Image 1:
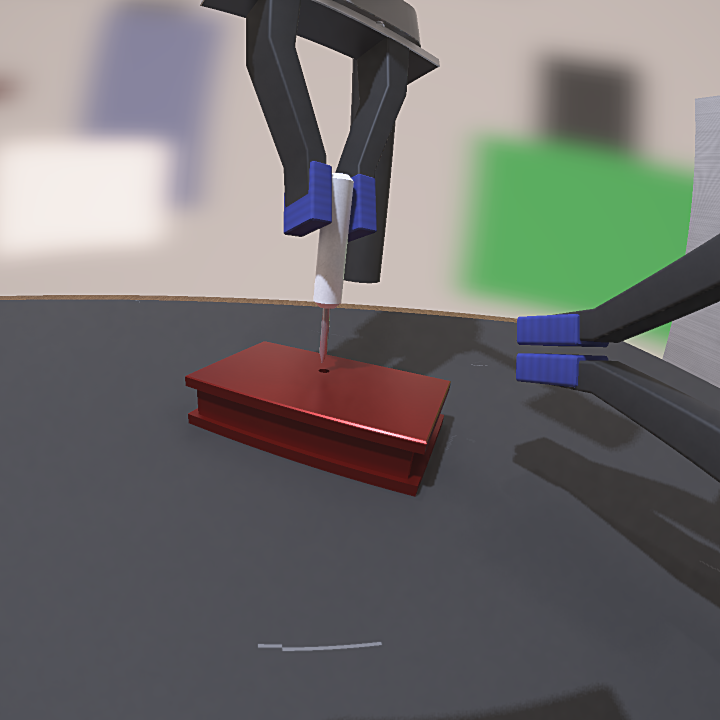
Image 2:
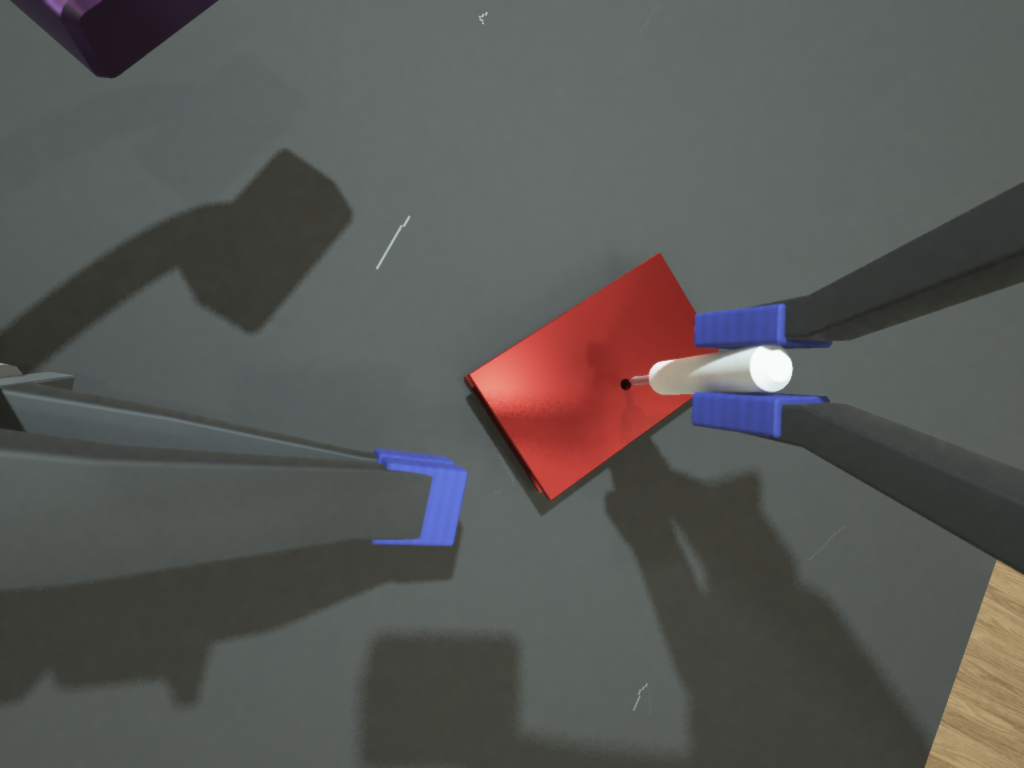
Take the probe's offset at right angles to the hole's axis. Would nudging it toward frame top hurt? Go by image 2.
Yes
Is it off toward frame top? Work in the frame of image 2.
Yes
